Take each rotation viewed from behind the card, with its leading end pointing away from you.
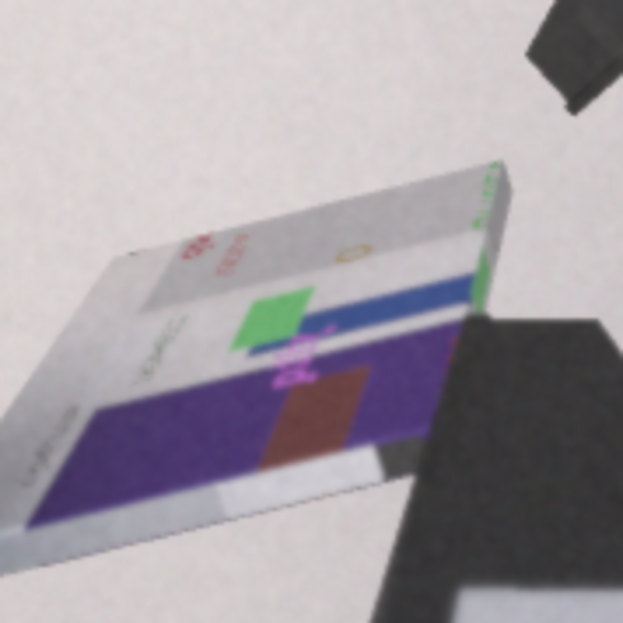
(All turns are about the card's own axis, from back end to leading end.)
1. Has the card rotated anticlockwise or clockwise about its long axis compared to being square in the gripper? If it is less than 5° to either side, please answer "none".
Anticlockwise
